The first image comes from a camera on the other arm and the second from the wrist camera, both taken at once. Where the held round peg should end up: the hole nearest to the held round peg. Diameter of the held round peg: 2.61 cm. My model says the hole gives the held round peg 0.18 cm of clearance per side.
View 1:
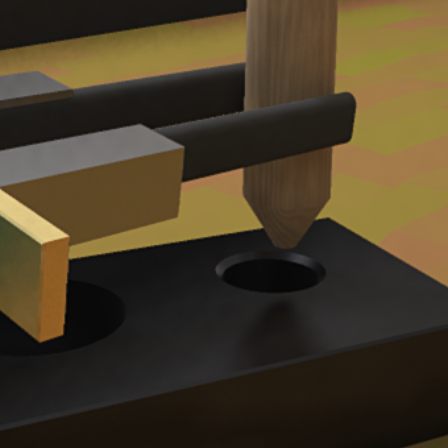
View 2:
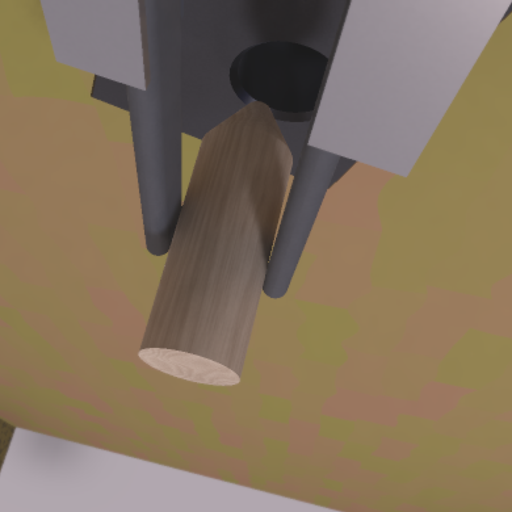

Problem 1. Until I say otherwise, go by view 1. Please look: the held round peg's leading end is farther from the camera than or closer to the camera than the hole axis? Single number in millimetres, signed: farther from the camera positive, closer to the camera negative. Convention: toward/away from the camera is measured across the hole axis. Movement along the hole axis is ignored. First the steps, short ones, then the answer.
View 1: tip at (285, 244), hole at (271, 270)
View 2: tip at (258, 108), hole at (285, 84)
Let g be the gap along the axis, d the offset away from view 1's camera, and s the offset to the right in view 1
s ≈ 4.0 mm
In view 1 it looks 7.9 mm out along the axis: 0.93 g + 0.38 d = 7.9
In view 2 it looks -5.7 mm across the axis (right is positive): 0.73 d - 0.68 s = -5.7
Solving: g = 10.2 mm, d = -4.1 mm
Final answer: -4.1

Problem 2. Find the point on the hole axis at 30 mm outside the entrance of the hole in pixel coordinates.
(273, 176)

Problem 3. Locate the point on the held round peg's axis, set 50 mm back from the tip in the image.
(290, 80)

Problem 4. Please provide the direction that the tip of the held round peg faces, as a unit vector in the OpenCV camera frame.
[-0.03, 0.98, 0.20]

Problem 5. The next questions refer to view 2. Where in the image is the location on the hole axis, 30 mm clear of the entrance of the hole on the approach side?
(262, 172)

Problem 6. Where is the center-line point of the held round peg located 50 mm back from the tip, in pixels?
(216, 264)

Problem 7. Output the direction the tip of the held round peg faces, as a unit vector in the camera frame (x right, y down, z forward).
[0.26, -0.91, 0.31]

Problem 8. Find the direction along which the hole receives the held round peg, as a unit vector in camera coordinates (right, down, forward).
[0.26, -0.91, 0.31]

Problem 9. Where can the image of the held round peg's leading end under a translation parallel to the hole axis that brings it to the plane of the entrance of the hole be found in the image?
(266, 80)

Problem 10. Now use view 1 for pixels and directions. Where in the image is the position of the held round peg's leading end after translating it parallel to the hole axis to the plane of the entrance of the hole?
(284, 276)

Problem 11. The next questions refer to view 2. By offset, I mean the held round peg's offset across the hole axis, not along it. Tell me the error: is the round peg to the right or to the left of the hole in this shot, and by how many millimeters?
To the left, 5.7 millimeters

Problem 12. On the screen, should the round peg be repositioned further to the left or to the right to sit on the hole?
It should be repositioned further to the right.
